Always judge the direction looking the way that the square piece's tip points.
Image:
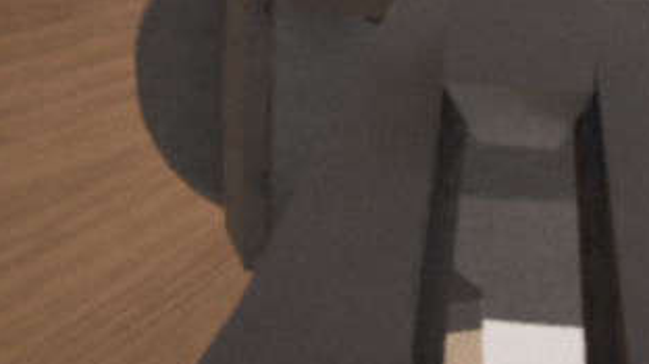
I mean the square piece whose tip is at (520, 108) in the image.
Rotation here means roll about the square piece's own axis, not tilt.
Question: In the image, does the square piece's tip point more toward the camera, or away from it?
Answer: Away

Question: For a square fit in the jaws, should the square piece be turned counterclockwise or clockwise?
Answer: Counterclockwise
